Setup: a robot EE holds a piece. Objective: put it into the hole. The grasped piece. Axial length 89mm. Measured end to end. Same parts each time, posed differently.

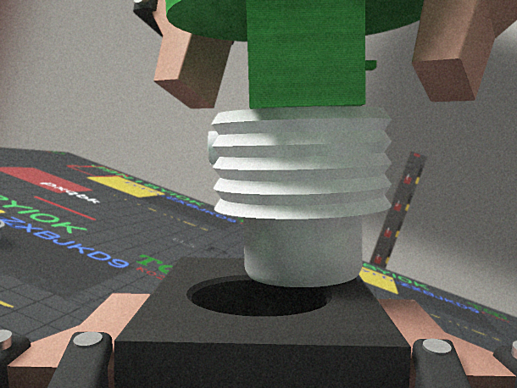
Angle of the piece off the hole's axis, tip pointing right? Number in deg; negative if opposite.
+3

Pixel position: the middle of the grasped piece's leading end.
x=303, y=271

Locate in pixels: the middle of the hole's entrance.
x=259, y=292

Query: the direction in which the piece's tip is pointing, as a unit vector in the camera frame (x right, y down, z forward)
[0.03, 0.99, 0.12]

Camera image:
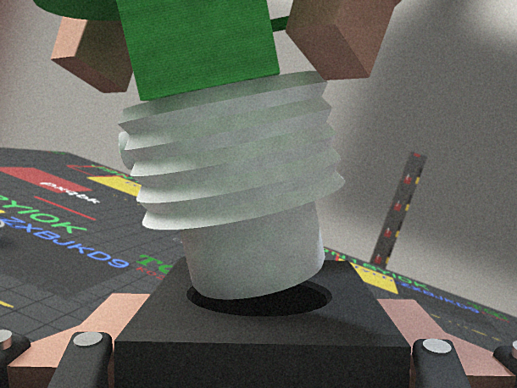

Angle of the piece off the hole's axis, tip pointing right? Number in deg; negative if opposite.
+13

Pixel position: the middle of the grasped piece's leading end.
x=259, y=272

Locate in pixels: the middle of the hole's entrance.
x=259, y=292

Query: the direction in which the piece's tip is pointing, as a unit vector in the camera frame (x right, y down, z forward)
[0.19, 0.96, 0.18]

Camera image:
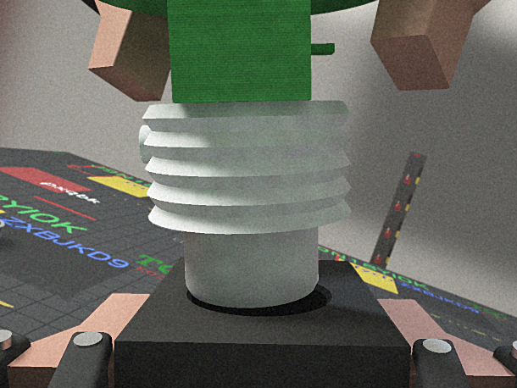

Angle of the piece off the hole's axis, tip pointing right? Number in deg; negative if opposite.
+3

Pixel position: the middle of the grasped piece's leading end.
x=252, y=284

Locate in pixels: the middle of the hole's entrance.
x=259, y=292

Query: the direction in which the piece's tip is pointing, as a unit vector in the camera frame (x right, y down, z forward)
[0.02, 0.98, 0.17]

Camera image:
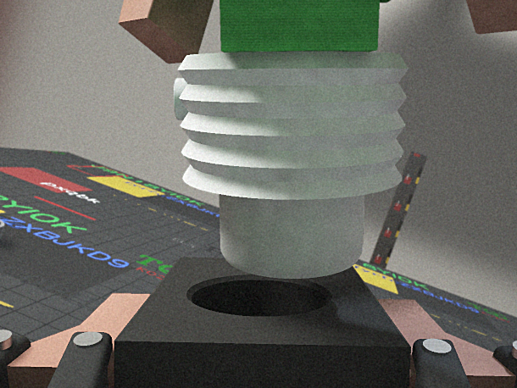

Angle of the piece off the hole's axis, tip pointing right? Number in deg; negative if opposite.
+1

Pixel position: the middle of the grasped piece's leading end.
x=291, y=252

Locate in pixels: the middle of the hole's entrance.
x=259, y=292

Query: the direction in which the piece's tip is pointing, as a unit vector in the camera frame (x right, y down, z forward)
[0.01, 0.97, 0.24]
